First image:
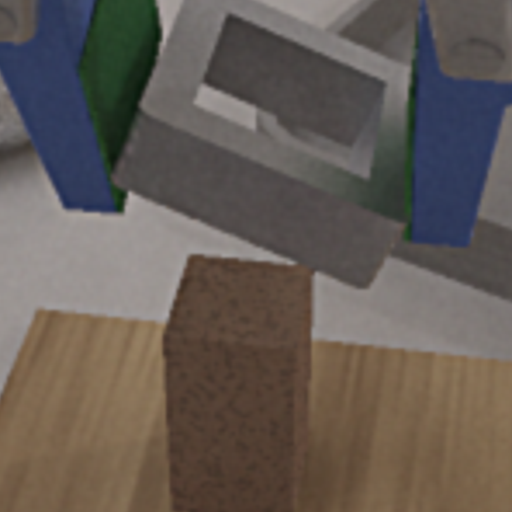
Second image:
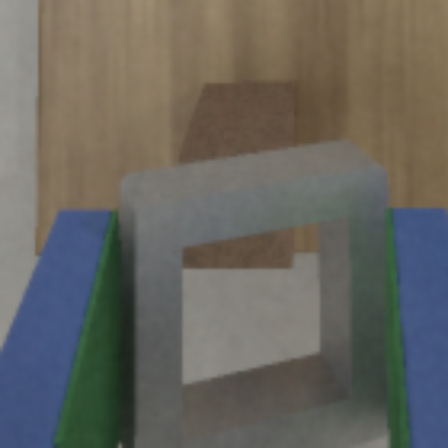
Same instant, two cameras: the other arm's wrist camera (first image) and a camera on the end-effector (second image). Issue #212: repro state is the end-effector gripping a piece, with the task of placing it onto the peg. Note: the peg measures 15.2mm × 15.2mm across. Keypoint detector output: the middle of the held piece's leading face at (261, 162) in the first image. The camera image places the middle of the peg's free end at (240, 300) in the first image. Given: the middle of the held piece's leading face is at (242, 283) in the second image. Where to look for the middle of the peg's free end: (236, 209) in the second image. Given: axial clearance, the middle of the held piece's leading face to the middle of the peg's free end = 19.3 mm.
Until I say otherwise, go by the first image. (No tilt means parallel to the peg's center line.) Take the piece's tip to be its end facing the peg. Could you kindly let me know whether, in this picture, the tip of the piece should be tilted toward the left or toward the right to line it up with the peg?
The tip should be tilted toward the right.

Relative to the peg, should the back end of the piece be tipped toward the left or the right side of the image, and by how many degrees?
Toward the left side, 21.2 degrees

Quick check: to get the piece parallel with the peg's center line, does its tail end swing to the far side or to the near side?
far side

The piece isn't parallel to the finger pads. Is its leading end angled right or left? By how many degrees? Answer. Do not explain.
left, 21.9°

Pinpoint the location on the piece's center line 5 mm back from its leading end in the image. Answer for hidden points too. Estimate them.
(278, 126)

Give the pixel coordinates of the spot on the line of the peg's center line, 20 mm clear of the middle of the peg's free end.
(239, 155)

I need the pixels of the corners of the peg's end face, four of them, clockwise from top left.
(188, 253), (314, 266), (295, 350), (162, 335)

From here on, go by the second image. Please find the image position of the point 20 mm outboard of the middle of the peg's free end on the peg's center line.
(221, 287)

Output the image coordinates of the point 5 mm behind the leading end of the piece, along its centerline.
(256, 304)

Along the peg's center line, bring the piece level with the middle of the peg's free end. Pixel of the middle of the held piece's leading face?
(254, 208)

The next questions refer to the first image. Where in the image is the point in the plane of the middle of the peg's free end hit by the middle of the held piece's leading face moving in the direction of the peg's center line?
(260, 301)

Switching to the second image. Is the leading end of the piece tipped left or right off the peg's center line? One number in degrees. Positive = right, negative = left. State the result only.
-20.8

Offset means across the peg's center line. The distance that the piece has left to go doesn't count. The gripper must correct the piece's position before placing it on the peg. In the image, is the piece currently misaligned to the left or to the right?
To the right
